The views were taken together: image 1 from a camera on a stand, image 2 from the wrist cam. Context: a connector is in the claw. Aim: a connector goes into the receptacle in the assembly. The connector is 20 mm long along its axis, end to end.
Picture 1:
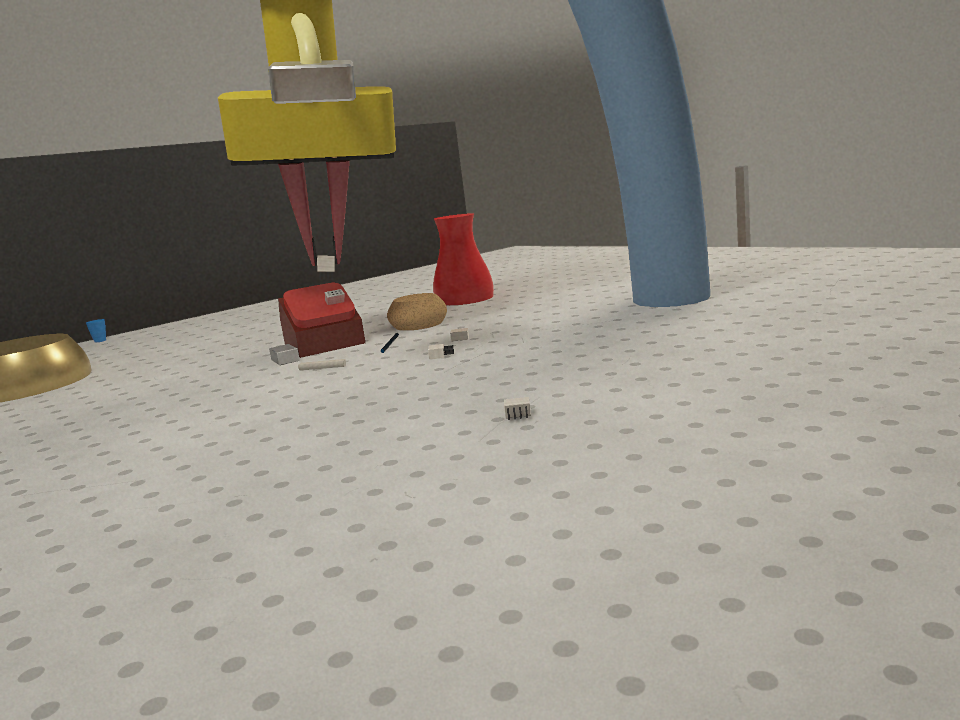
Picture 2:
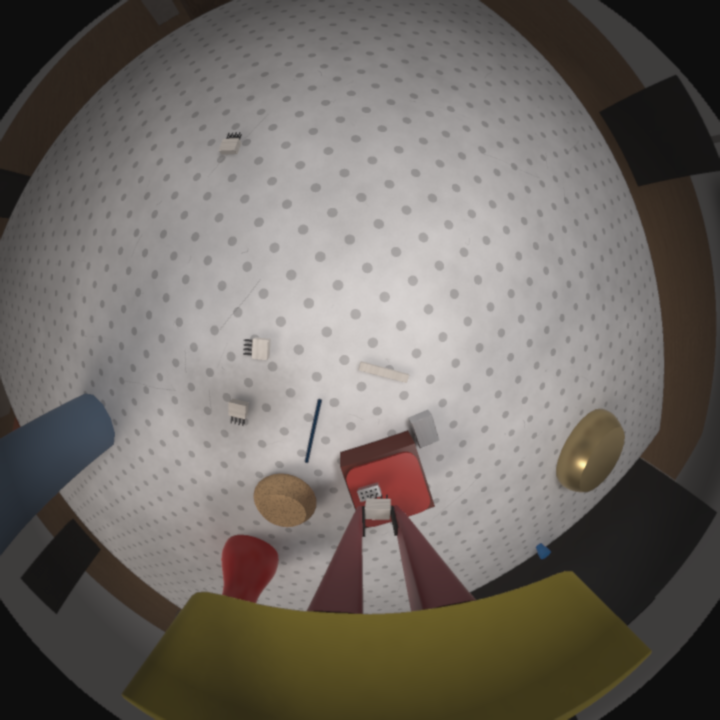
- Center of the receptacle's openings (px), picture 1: (334, 292)
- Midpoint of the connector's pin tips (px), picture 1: (326, 278)
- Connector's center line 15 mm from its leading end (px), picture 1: (326, 262)
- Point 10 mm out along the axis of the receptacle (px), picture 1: (334, 283)
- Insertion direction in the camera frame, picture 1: [-0.09, 0.78, 0.62]
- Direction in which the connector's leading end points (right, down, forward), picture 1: [-0.08, 0.92, 0.39]
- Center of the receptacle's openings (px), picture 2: (369, 493)
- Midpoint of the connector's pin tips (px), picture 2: (378, 497)
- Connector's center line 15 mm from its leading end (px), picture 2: (377, 509)
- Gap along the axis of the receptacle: 16.7 mm
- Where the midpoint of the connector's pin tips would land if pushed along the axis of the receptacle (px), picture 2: (379, 490)
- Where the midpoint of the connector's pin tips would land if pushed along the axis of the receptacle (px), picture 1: (326, 294)

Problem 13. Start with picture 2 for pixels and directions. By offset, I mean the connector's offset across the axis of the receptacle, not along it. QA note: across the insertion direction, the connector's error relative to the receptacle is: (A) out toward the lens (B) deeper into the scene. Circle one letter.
A

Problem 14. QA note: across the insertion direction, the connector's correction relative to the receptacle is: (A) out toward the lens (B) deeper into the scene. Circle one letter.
B

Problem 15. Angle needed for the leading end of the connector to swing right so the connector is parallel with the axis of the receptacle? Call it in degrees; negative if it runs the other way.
-1

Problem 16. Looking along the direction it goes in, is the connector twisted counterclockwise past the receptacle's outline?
No.

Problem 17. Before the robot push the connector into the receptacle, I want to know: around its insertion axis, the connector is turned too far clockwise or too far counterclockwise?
Too far clockwise

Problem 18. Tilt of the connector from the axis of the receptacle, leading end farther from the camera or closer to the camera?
Closer

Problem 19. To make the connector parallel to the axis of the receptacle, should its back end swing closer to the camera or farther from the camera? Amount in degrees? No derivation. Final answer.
16° closer
